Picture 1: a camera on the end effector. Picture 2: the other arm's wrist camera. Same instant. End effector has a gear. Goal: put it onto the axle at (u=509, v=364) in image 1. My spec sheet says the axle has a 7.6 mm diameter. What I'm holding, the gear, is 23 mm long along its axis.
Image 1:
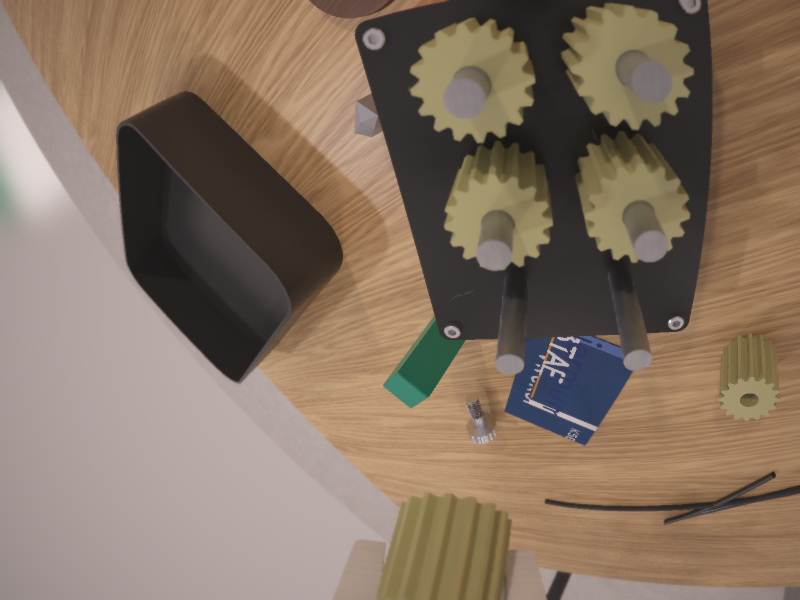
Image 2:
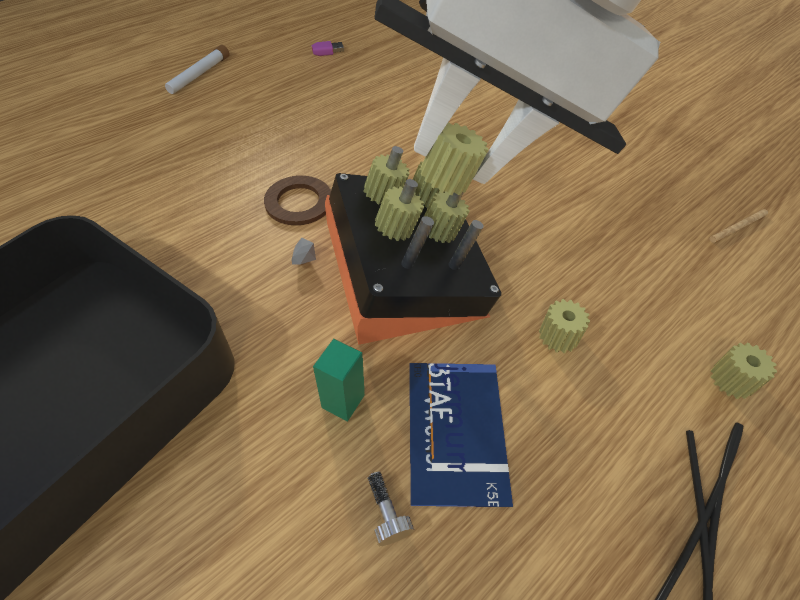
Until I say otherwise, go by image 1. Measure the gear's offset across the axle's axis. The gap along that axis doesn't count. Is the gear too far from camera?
Yes

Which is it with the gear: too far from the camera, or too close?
Too far from the camera, 12.3 mm.

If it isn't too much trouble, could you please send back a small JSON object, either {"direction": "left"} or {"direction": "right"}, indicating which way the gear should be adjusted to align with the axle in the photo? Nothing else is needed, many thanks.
{"direction": "right"}

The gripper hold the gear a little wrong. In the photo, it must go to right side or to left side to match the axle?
Right side
